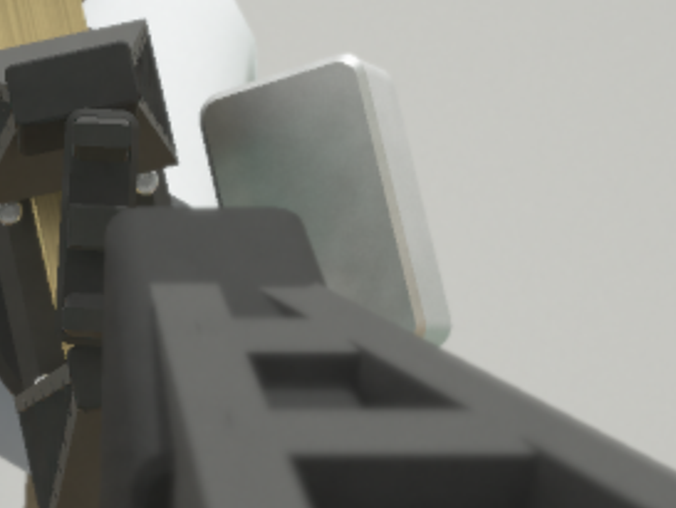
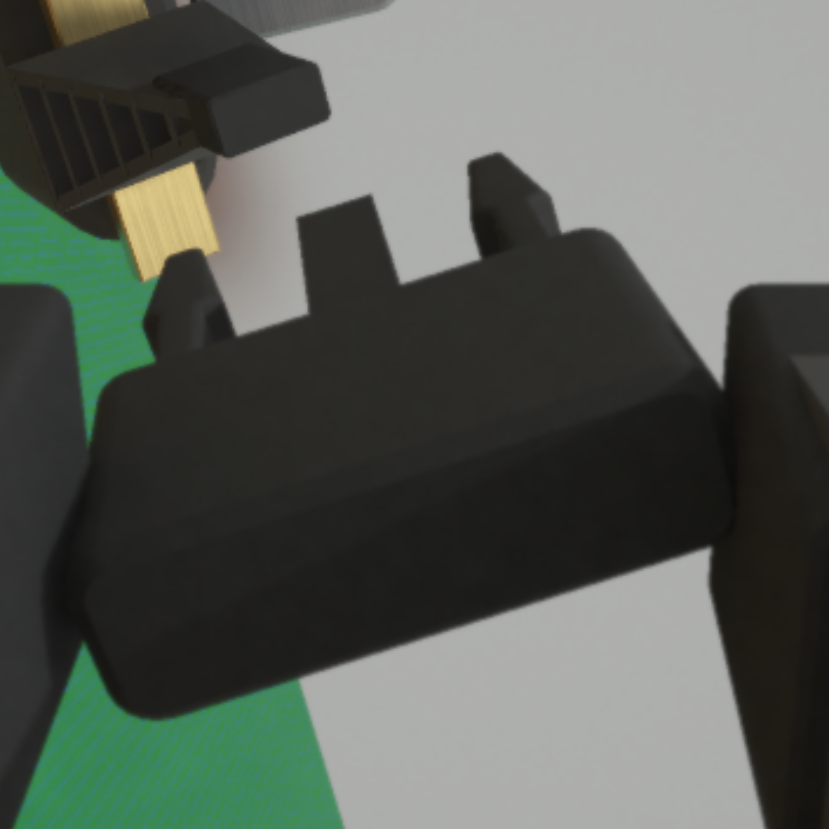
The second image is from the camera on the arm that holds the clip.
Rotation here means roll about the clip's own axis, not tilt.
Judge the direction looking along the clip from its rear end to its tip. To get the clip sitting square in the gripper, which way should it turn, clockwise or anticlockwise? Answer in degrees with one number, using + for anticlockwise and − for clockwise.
-16

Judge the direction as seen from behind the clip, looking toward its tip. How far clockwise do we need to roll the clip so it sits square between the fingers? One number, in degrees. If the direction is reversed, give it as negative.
16

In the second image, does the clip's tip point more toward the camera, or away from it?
away
